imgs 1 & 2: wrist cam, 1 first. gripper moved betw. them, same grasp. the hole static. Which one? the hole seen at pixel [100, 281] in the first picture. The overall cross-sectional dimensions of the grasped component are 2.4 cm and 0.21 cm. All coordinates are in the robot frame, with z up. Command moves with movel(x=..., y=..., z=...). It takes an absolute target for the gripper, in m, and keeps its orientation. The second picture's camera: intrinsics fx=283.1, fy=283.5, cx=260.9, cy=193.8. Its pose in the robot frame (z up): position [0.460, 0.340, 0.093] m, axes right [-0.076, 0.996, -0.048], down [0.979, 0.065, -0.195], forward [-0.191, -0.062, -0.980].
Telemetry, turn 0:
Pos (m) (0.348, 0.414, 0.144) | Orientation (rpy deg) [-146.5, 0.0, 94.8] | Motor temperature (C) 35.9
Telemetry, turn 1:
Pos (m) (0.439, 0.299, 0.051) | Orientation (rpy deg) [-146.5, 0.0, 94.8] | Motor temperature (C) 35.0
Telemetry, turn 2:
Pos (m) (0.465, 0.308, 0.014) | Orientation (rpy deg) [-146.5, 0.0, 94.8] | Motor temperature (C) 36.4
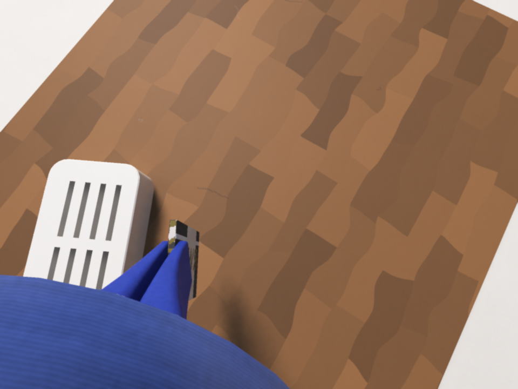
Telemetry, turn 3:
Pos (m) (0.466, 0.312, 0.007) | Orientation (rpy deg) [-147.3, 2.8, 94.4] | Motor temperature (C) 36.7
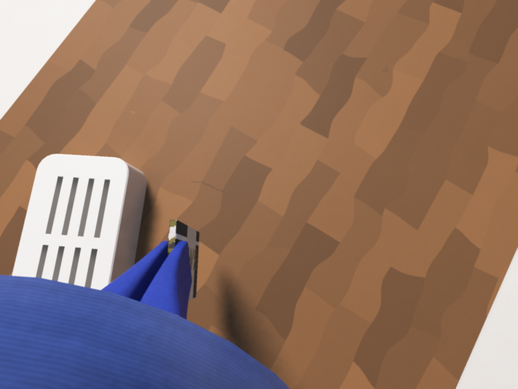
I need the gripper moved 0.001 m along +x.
movel(x=0.467, y=0.312, z=0.007)
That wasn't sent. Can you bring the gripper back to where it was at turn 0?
movel(x=0.348, y=0.414, z=0.144)
